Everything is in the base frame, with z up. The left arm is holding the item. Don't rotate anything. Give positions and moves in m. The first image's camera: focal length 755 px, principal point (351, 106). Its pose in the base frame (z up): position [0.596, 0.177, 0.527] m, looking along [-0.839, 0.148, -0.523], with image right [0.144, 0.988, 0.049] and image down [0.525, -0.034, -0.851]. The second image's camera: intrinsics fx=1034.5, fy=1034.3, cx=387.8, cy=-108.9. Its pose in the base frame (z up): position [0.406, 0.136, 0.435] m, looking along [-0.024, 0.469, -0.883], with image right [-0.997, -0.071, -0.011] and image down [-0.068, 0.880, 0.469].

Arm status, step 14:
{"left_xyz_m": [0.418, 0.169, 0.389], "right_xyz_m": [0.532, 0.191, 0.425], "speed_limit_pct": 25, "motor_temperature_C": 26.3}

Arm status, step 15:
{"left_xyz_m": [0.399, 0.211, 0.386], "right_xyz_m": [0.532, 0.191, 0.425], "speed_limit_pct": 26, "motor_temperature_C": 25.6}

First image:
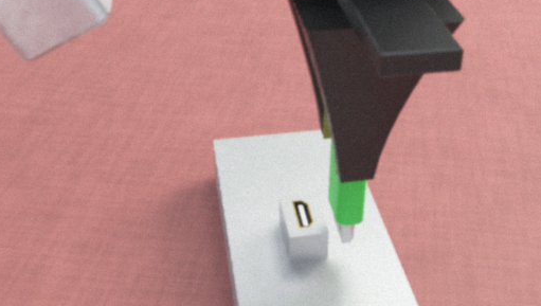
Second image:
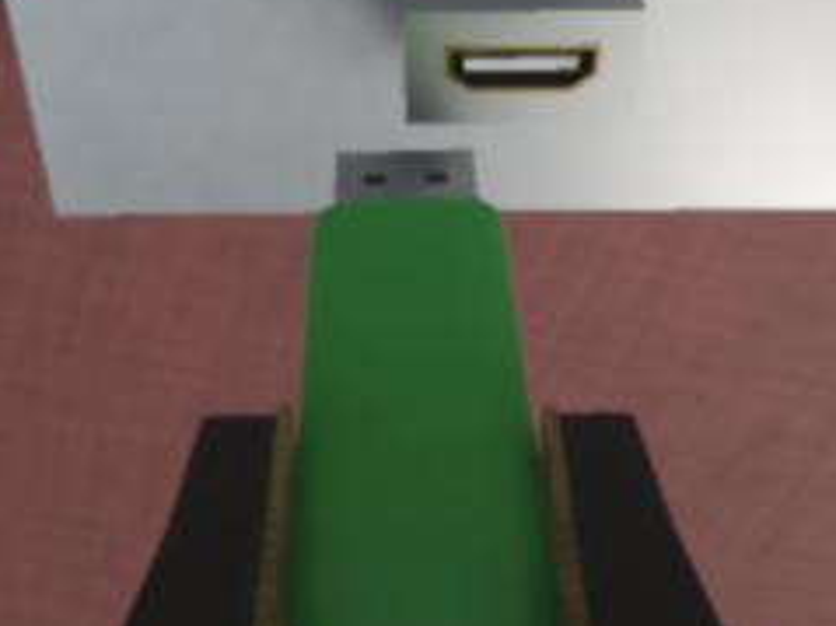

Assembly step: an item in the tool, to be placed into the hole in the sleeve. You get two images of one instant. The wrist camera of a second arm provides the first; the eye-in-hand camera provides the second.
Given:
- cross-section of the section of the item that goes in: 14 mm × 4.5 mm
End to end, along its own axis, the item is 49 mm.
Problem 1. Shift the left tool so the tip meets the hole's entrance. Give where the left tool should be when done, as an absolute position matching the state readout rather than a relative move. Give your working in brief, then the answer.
Now at [0.399, 0.211, 0.386]
Move by [-0.011, -0.013, 0.000]
x: 0.399 - 0.011 = 0.388
y: 0.211 - 0.013 = 0.198
z: 0.386 + 0.000 = 0.386
Final answer: [0.388, 0.198, 0.386]

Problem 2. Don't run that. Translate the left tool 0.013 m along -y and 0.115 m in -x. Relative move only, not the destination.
[-0.115, -0.013, 0.000]
